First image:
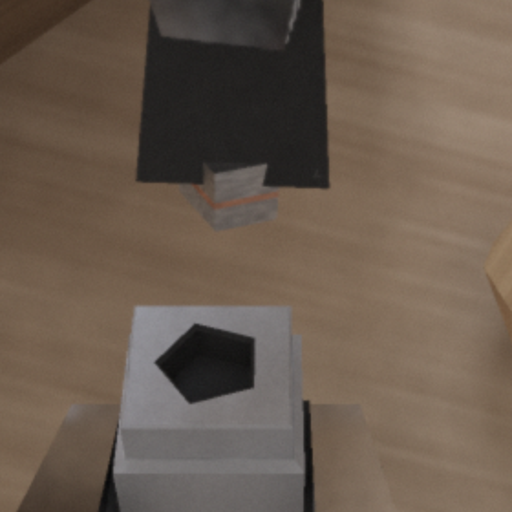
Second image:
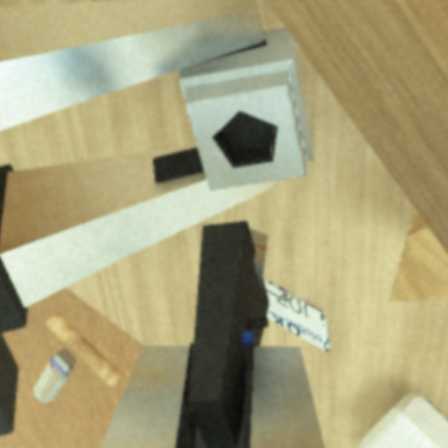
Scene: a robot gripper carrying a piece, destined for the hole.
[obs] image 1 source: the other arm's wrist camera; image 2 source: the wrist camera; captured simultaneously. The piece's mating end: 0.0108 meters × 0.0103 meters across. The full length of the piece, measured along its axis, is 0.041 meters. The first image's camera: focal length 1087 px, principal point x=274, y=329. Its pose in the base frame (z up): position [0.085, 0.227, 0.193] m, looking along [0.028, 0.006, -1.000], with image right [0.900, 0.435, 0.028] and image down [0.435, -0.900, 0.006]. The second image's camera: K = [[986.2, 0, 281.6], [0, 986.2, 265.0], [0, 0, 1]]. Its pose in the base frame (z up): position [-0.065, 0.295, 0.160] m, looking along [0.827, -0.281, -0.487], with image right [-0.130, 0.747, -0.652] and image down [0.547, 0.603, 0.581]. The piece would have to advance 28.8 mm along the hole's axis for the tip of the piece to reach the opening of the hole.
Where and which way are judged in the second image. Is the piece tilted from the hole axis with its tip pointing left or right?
Right

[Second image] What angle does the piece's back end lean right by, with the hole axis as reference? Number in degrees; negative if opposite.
-4

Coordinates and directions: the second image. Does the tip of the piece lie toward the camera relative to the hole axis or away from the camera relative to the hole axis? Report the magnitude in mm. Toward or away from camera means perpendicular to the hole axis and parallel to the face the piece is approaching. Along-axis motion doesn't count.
Away, 4.0 mm

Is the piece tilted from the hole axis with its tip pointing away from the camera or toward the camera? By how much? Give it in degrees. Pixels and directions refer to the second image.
Toward, 4 degrees

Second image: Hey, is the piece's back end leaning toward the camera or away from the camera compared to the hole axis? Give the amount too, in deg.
Away, 4 degrees

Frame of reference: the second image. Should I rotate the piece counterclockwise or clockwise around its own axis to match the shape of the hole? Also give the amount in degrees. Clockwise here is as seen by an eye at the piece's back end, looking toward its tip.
0 degrees
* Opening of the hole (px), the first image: x=209, y=362
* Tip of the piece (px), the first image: x=233, y=196
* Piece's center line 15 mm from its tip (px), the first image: x=235, y=84
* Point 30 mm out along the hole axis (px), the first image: x=197, y=178
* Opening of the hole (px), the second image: x=247, y=141
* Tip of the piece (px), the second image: x=240, y=245
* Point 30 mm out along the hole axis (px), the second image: x=242, y=231
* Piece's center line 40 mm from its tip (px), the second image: x=214, y=421
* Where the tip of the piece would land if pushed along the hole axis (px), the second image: x=244, y=158
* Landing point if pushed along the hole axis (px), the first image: x=239, y=370

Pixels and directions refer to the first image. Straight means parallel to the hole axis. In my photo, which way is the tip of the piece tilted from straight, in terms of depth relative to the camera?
Away from the camera
